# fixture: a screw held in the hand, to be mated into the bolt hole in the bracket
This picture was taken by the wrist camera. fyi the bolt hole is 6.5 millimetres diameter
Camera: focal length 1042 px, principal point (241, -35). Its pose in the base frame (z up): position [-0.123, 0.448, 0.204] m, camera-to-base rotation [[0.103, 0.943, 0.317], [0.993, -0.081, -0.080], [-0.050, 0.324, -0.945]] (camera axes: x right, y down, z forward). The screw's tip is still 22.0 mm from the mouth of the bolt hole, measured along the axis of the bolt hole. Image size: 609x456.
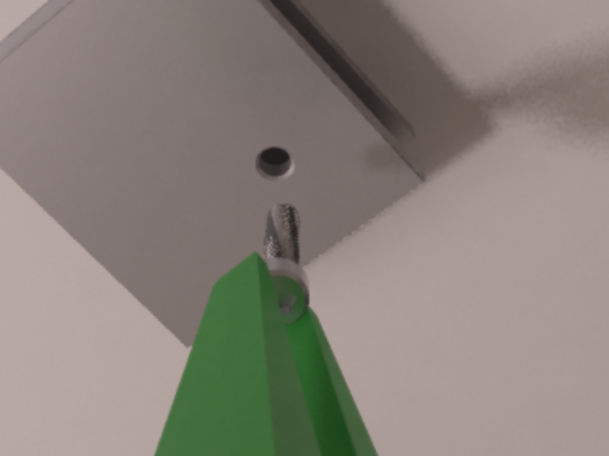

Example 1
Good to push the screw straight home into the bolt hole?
Not yet. Swing the screw's rear end 8.7° away from the camera, pivoting on its tip. Move the screw 2 mm left and 2 mm away from the camera. Then guide it straight in.

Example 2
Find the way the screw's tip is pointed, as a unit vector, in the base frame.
[0.15, 0.00, -0.99]

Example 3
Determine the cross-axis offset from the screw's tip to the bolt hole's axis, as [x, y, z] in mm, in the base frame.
[1.5, -2.1, 0.0]

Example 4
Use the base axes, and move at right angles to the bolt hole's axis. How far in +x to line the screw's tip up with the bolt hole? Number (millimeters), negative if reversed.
1

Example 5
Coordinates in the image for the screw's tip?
(283, 218)

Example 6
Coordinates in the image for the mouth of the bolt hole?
(274, 163)

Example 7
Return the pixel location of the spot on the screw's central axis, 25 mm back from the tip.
(279, 286)

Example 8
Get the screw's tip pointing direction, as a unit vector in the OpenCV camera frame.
[0.07, -0.18, 0.98]

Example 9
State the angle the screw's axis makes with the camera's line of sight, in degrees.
23.8°

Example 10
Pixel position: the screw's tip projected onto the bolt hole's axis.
(272, 226)

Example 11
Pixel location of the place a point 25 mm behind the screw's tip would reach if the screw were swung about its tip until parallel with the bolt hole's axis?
(281, 308)

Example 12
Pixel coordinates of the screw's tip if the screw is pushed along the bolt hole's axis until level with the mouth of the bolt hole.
(284, 156)
